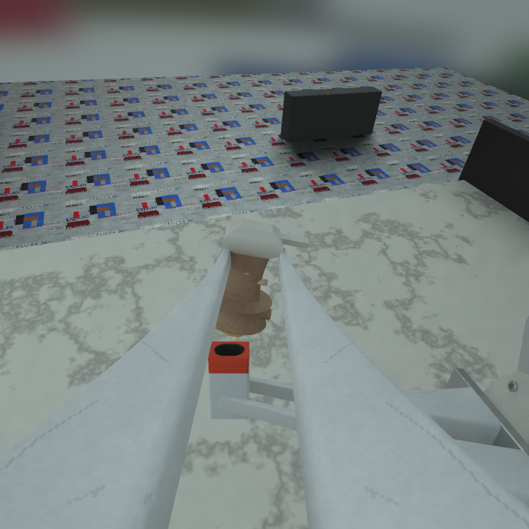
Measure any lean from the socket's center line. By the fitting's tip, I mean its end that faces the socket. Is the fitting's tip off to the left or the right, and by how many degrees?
The left, 11°

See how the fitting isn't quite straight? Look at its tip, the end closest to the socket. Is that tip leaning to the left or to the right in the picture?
Left

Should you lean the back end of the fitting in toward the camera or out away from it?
away

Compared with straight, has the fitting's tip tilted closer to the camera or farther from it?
Farther from the camera.

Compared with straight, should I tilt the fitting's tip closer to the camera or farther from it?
Closer to the camera.

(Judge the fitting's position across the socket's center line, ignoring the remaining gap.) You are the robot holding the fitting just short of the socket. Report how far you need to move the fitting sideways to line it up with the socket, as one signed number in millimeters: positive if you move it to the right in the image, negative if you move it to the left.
-1.5 mm

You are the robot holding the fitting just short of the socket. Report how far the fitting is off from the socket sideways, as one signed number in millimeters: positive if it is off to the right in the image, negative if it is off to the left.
+1.5 mm

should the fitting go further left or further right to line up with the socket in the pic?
further left

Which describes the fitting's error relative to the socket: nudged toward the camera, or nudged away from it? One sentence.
It's nudged toward the camera.

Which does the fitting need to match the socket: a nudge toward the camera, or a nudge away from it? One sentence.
It needs a nudge away from the camera.

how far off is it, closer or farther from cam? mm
closer, 5.5 mm
